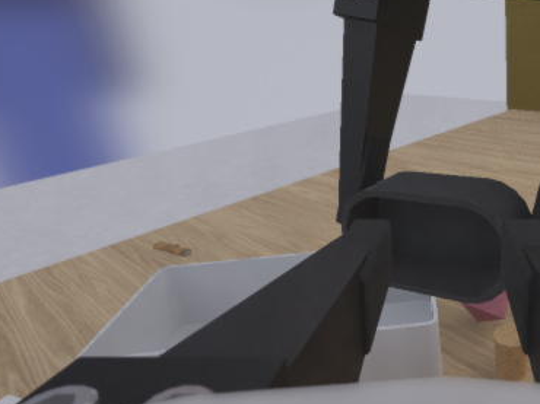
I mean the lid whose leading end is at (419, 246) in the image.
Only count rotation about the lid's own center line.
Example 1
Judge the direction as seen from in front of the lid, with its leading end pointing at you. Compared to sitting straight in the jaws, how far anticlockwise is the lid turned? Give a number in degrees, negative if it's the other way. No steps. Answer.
10
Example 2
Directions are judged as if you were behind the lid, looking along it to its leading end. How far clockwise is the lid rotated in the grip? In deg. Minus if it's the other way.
10
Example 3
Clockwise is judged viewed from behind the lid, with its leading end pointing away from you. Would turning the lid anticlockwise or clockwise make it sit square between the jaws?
Anticlockwise
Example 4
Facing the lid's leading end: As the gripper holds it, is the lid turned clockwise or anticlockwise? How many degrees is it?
10° anticlockwise
